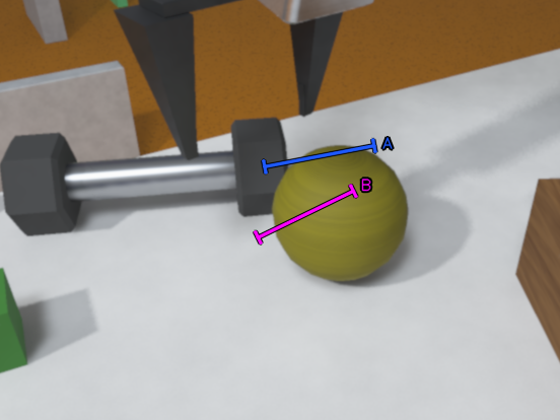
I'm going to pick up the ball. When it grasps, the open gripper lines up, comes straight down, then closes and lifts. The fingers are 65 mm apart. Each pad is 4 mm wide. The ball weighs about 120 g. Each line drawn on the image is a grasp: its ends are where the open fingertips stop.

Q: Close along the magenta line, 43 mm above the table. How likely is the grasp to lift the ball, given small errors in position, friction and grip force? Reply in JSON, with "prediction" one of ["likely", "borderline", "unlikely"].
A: {"prediction": "unlikely"}
